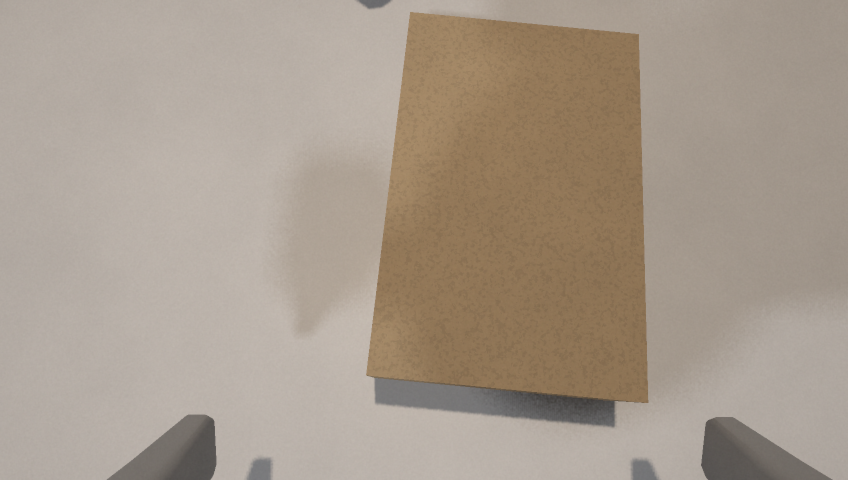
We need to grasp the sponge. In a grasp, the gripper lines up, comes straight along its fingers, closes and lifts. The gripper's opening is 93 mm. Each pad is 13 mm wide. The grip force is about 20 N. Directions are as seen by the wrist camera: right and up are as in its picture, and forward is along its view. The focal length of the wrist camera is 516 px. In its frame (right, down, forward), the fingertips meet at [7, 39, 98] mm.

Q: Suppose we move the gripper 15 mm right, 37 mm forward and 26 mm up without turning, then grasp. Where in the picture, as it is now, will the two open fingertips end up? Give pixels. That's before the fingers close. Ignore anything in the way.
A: [330, 288] and [684, 291]

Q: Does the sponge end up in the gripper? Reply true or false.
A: true

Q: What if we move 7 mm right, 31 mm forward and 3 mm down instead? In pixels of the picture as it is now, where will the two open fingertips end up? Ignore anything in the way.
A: [293, 407] and [662, 408]

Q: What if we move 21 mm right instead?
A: [329, 442] and [814, 444]
